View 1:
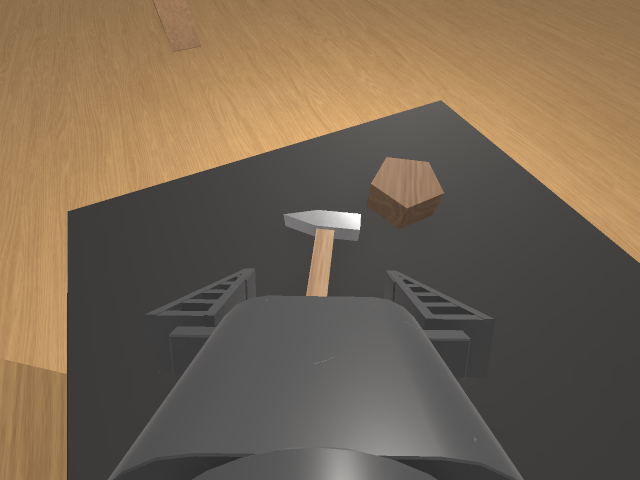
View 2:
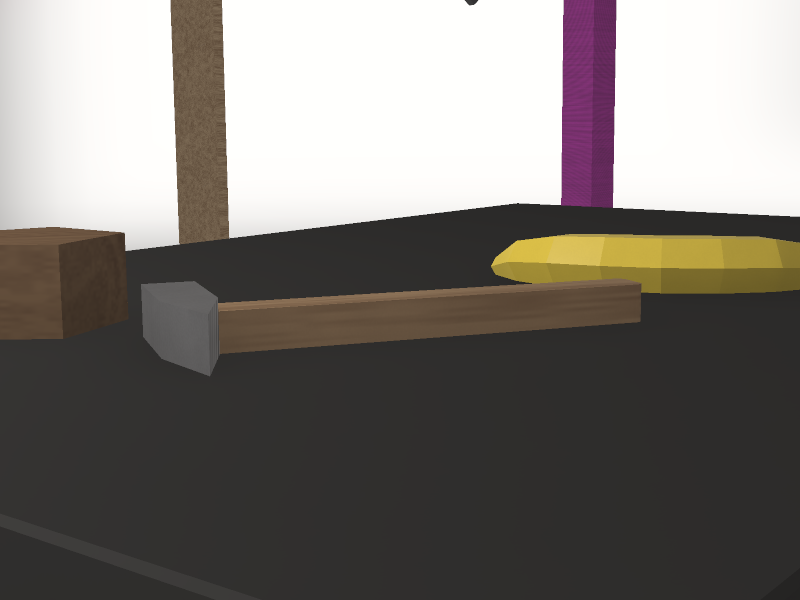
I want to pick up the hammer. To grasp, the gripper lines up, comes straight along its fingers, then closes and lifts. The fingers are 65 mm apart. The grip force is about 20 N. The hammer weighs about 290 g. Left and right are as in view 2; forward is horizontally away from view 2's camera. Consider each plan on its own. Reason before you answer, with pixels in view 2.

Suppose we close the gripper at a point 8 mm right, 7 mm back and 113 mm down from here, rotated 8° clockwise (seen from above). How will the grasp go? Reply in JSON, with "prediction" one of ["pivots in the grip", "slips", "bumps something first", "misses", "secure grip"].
Open fingertips: (490, 247) and (552, 264)
Their height above the table: 31 mm
Way in: clear.
Between the pads: nothing. They close 11 mm to the side of it.
Answer: {"prediction": "misses"}

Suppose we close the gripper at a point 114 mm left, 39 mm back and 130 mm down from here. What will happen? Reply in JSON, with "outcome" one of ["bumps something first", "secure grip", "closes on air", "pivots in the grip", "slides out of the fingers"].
Open fingertips: (197, 299) and (247, 322)
Their height above the table: 14 mm
Way in: clear.
The fingers overlap it by 13 mm from their tips.
Width at the pads: 49 mm
Once gripped, the pads press on it about 5° from head-on.
Weight: about 290 g
Center of mass: (216, 321)
The pads can hold that.
Answer: {"outcome": "secure grip"}
